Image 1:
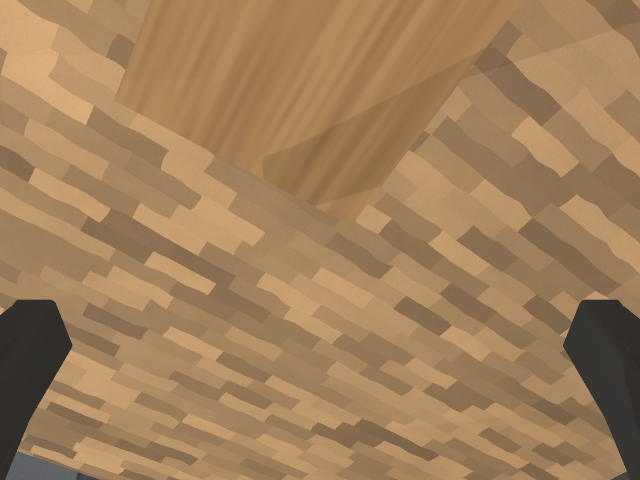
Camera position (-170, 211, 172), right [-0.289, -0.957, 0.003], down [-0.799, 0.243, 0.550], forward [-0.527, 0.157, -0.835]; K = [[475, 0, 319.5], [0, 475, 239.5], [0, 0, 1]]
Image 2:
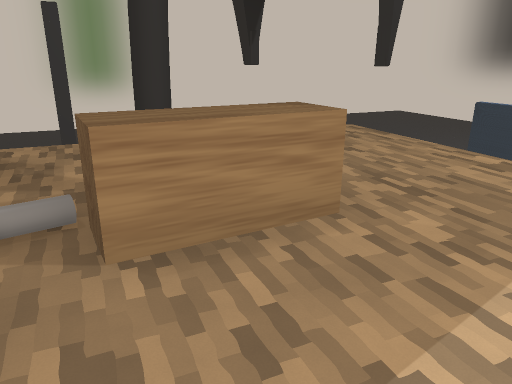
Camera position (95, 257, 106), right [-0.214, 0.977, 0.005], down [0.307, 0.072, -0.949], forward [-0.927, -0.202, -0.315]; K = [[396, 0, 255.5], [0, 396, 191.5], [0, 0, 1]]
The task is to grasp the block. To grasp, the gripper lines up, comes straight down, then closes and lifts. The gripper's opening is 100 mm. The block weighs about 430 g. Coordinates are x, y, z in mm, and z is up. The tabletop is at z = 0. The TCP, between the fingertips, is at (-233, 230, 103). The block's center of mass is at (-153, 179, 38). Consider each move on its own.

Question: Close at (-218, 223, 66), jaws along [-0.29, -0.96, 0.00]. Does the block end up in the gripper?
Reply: No

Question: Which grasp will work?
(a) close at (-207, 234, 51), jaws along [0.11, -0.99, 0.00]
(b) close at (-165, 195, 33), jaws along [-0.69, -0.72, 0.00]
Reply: (b)

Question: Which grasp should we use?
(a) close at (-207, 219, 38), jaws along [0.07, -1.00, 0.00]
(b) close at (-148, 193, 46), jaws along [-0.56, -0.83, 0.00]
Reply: (b)

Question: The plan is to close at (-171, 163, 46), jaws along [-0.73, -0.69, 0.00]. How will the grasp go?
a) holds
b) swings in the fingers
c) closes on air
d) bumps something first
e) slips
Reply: d

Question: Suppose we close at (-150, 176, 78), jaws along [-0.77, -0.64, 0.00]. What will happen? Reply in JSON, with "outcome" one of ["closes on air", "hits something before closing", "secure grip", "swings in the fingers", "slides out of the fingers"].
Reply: {"outcome": "closes on air"}

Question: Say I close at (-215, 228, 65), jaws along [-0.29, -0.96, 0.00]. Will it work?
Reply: No

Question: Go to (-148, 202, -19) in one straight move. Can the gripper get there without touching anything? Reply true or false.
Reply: false

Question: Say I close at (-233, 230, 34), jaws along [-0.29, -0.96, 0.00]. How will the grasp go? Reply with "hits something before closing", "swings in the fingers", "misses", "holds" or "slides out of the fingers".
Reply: slides out of the fingers
